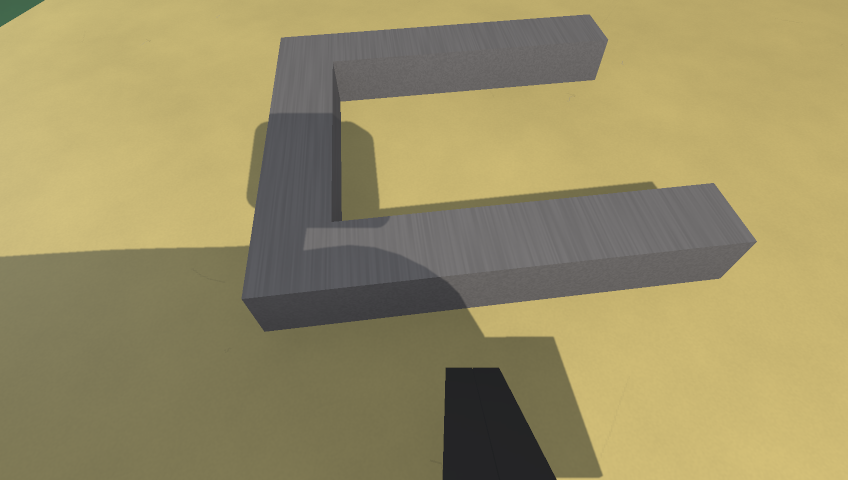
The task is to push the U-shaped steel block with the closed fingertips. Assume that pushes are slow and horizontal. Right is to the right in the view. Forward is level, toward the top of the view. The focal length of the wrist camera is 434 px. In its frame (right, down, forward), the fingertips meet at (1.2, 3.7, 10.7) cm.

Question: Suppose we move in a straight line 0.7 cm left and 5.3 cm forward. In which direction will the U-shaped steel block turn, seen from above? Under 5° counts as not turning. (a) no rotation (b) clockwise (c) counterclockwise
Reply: a
